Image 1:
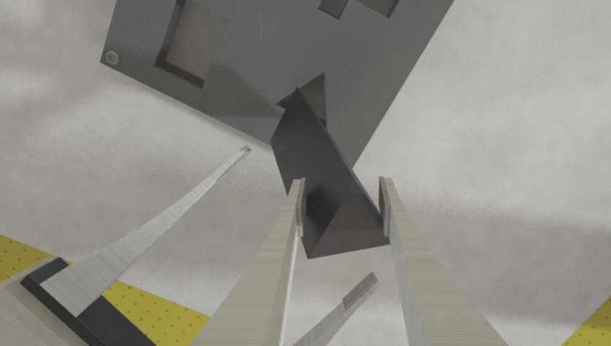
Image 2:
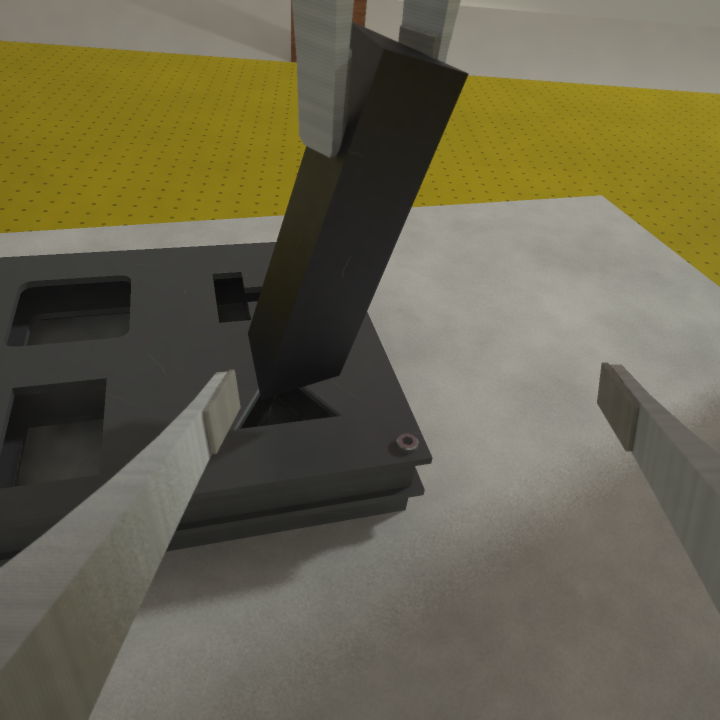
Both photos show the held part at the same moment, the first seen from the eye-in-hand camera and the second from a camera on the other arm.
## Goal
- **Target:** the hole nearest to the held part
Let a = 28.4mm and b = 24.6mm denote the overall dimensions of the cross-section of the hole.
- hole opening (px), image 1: (307, 103)
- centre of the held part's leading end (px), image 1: (298, 120)
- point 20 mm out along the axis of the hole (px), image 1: (304, 115)
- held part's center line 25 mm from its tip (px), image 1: (311, 144)
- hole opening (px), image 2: (283, 400)
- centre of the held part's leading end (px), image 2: (283, 368)
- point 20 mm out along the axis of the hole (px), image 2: (283, 346)
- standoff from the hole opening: 16.5 mm
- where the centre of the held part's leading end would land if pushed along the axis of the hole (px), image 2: (283, 412)
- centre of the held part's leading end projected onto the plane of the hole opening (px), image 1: (301, 110)
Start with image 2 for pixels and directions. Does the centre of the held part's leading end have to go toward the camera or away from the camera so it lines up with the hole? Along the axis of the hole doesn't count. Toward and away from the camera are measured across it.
away
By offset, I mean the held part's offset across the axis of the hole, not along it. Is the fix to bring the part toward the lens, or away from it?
Away from the lens, 4.7 mm.
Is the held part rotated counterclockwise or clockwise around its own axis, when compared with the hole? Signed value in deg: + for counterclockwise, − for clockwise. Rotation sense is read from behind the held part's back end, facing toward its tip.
29
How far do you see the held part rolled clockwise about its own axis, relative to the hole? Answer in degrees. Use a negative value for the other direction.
-29
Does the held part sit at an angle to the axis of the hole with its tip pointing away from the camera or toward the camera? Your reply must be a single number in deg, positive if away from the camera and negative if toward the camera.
-5
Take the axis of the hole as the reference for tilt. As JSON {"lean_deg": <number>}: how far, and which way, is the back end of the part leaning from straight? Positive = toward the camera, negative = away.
{"lean_deg": -5}
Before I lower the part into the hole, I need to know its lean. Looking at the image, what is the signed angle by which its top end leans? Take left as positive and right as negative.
-16°
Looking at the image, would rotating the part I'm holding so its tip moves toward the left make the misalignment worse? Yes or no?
Yes
